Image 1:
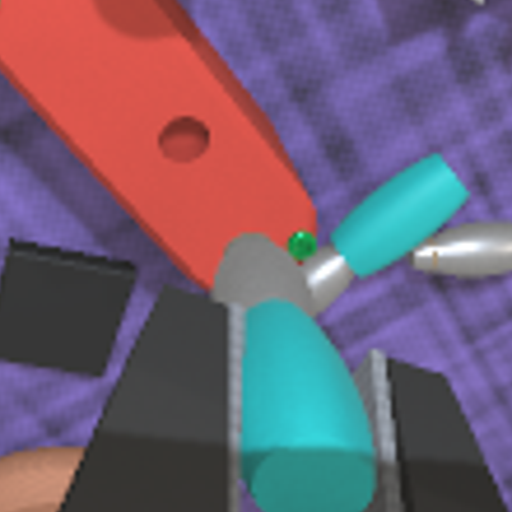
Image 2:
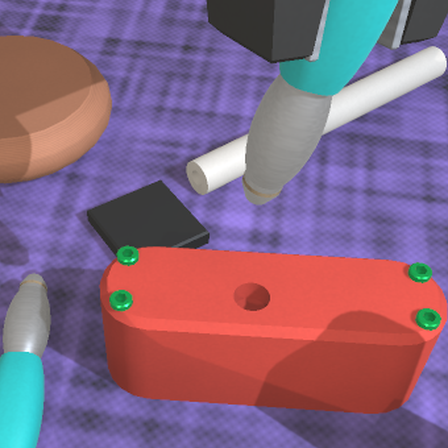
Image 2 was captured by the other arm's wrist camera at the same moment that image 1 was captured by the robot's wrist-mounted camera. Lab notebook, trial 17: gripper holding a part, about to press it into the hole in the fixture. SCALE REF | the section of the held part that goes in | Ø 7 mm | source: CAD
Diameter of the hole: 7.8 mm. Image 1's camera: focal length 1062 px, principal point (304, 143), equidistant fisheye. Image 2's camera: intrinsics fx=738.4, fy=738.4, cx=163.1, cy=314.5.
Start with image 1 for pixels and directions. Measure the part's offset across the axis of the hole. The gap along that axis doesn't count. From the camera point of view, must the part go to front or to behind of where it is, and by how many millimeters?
To front, 0.9 mm

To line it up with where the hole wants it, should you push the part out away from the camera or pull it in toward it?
Pull in

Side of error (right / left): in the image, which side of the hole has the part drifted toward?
Right

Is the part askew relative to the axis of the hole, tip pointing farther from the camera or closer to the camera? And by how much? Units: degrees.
12° farther

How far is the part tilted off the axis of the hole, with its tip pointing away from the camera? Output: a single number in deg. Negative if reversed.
12

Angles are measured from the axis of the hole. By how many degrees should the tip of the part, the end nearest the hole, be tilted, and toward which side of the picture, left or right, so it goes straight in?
2° to the left
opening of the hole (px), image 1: (184, 140)
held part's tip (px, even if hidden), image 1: (248, 250)
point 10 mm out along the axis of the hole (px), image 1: (194, 172)
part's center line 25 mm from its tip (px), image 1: (272, 339)
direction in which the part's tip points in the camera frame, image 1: [-0.15, -0.27, 0.95]
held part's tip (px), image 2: (256, 196)
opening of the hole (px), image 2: (251, 296)
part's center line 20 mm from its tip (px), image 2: (296, 106)
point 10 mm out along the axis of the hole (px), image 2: (256, 265)
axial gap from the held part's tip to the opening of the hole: 31.2 mm
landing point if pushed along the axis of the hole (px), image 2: (242, 306)
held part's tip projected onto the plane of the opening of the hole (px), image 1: (207, 137)
